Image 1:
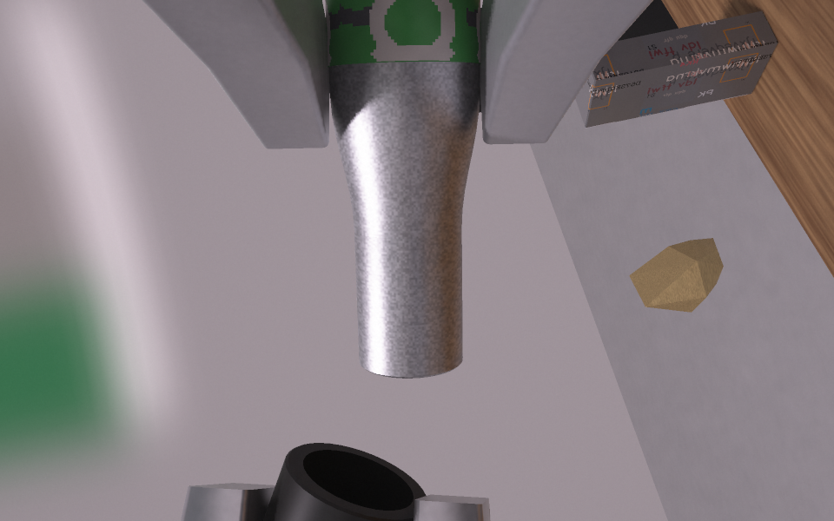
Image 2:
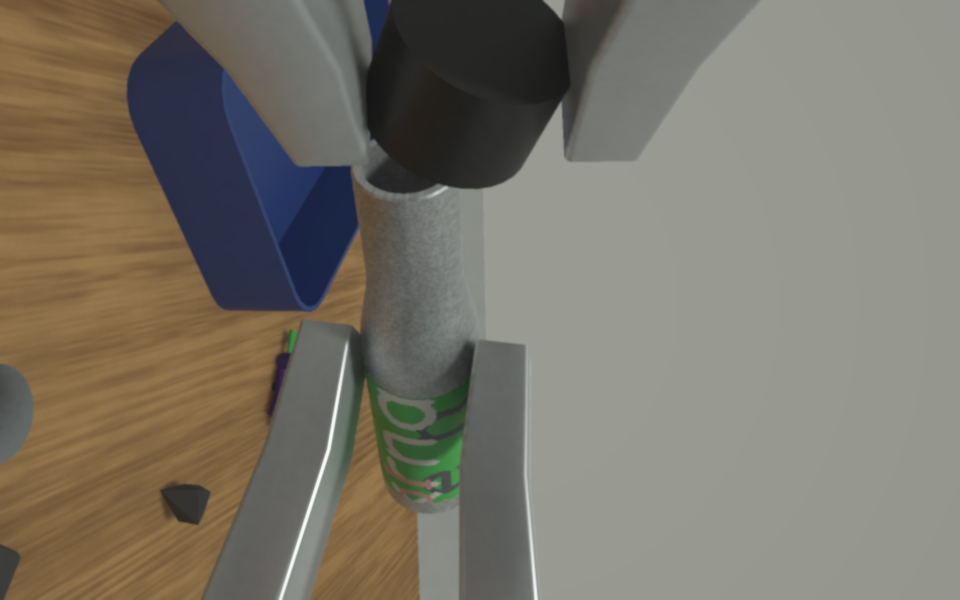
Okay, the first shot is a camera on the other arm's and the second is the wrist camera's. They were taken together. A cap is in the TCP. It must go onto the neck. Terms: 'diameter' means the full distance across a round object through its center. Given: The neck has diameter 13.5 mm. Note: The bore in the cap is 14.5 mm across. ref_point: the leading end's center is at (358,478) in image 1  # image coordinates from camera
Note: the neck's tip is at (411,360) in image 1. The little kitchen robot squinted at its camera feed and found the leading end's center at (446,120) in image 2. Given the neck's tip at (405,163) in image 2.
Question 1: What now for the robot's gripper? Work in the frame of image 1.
Swing the cap's tail end 21° right and 4° farther from the camera, pivoting on its leading end. Move the cap 7 mm right and 7 mm farther from the camera. Then push it straight on.
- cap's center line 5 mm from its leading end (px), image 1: (345,514)
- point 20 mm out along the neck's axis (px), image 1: (414,501)
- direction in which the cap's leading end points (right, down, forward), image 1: [0.34, -0.93, -0.11]
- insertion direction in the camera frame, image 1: [-0.02, -0.98, -0.20]
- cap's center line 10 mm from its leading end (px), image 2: (479,50)
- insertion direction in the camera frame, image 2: [0.00, 0.66, 0.75]
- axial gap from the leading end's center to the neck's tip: 13 mm
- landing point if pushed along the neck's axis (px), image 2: (450,209)
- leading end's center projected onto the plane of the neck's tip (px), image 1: (355,382)
